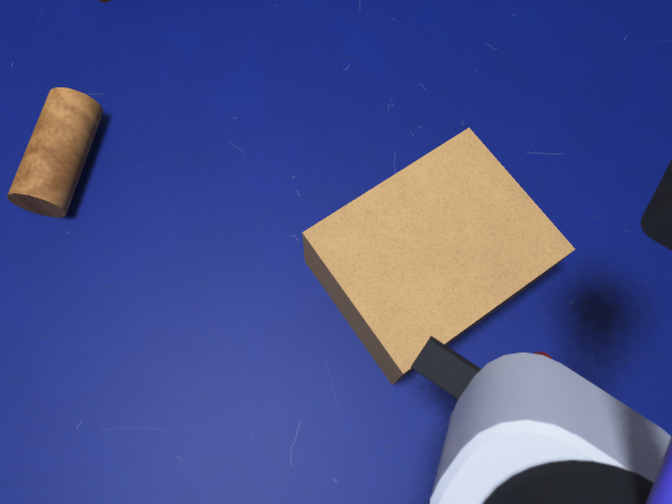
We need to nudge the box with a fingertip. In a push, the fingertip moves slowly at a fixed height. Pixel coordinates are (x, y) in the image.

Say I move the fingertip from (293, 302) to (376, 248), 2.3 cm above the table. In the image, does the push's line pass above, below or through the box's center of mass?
Above it

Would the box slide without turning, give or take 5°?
No
